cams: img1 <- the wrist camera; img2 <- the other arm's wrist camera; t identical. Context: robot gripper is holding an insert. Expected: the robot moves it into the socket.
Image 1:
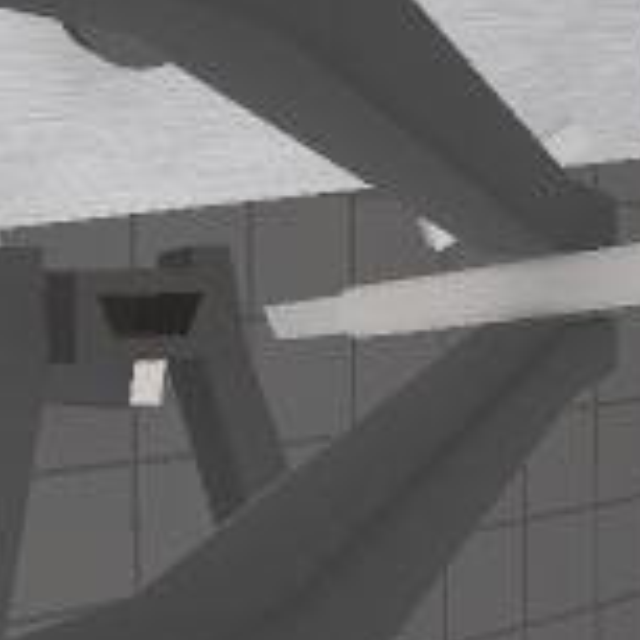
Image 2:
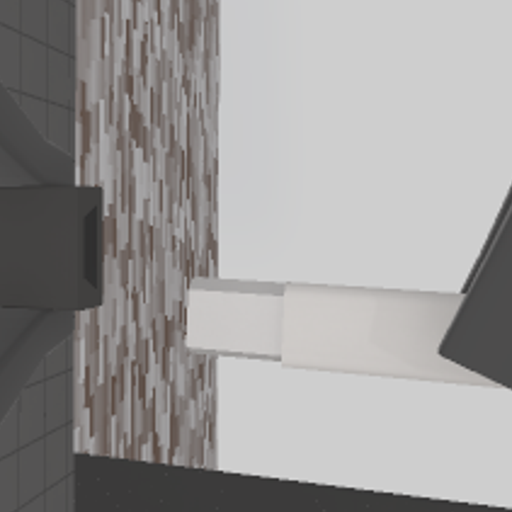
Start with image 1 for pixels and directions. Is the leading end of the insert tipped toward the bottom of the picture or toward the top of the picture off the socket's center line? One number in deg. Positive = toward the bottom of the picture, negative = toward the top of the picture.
7

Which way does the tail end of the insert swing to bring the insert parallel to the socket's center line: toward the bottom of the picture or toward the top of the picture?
down

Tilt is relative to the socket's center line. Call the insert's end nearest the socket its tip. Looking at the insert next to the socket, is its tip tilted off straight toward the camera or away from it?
Its tip is tilted off toward the camera.

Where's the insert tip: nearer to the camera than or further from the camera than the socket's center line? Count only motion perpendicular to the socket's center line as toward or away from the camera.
further

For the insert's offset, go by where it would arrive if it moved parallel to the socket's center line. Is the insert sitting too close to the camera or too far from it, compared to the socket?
Too far

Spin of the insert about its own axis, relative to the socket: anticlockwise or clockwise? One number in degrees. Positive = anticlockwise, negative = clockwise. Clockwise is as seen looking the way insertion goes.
1
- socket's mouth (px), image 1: [152, 316]
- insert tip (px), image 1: [303, 320]
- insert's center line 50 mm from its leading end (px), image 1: [571, 284]
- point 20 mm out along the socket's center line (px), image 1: [230, 320]
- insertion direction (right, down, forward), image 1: [-0.73, -0.01, 0.68]
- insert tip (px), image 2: [188, 316]
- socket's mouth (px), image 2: [90, 247]
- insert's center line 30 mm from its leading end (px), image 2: [365, 330]
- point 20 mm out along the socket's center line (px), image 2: [192, 248]
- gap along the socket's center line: 19.4 mm
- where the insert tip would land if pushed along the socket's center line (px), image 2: [89, 311]
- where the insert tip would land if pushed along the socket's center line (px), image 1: [226, 316]

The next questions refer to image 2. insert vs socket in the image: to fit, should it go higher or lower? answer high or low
high

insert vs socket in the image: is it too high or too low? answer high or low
low

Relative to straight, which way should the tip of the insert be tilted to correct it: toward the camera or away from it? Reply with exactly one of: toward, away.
away

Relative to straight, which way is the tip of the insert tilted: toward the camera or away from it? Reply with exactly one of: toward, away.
toward
